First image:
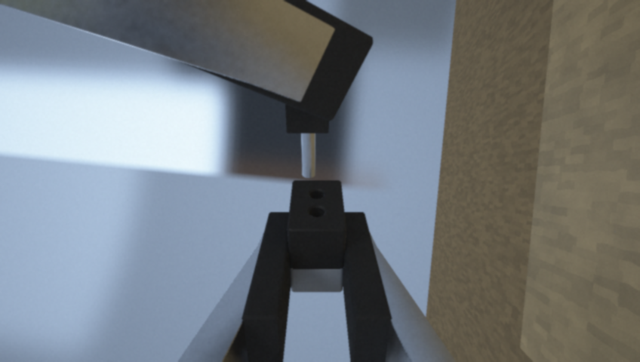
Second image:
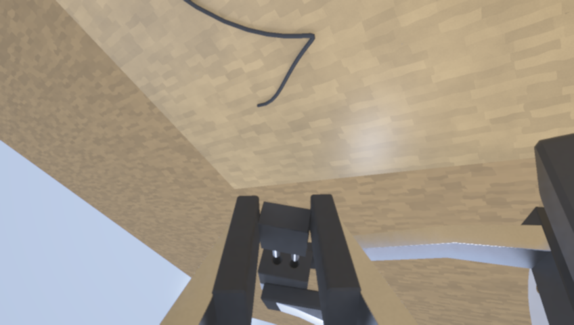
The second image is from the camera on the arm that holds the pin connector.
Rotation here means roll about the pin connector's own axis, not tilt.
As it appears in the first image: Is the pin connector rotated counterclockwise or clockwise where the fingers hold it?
clockwise
